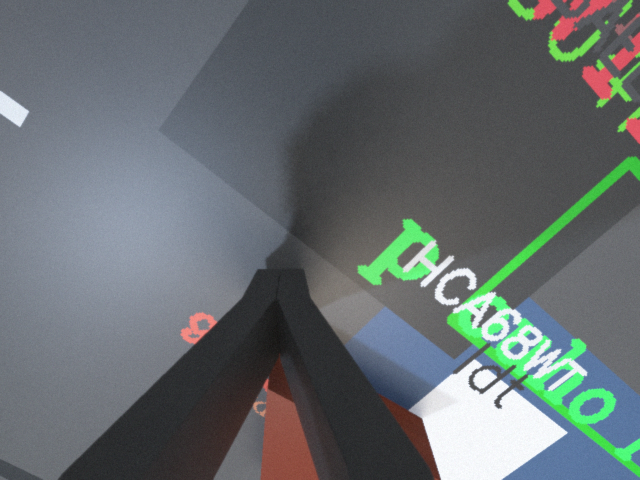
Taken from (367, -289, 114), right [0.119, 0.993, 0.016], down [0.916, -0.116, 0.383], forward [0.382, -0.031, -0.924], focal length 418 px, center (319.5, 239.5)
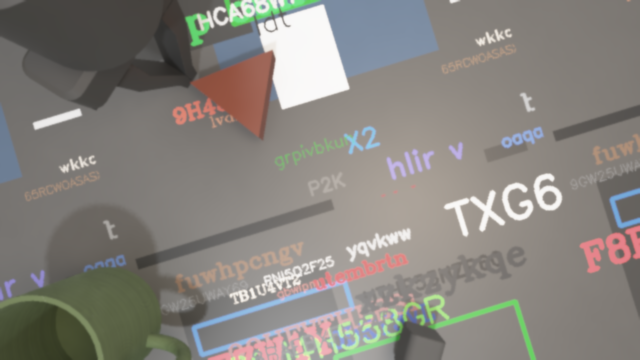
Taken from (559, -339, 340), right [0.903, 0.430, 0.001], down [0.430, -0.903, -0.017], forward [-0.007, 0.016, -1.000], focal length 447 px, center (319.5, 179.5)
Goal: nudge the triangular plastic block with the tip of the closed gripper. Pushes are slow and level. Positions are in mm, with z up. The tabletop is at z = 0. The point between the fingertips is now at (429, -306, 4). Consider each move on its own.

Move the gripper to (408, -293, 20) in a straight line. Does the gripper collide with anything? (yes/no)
no

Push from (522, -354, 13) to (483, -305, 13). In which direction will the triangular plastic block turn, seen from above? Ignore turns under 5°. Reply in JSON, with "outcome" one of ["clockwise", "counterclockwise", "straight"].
{"outcome": "counterclockwise"}

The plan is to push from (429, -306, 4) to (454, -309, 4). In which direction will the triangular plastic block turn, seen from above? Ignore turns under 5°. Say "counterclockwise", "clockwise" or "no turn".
counterclockwise

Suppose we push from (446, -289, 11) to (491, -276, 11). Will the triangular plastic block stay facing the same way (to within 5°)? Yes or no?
No

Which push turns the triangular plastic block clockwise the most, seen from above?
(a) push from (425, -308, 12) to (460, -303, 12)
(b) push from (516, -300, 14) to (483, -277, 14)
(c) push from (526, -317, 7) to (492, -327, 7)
(c)
